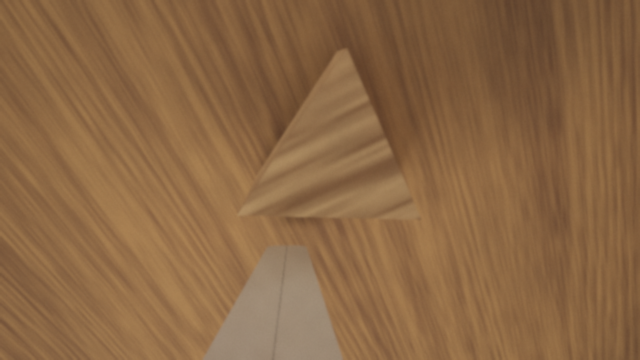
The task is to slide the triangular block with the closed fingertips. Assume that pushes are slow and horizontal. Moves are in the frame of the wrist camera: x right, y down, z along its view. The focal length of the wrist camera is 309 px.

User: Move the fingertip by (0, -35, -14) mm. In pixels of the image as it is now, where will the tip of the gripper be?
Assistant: (282, 152)

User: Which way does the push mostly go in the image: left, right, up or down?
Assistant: up

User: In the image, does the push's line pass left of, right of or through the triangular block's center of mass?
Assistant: Left of it

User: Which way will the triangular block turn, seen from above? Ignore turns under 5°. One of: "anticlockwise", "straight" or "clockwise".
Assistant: clockwise

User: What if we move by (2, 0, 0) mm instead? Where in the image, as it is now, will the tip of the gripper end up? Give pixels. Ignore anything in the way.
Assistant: (293, 249)

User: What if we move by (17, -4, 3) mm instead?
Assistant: (333, 239)

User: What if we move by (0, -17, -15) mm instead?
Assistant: (282, 208)

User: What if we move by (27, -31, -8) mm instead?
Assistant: (363, 167)
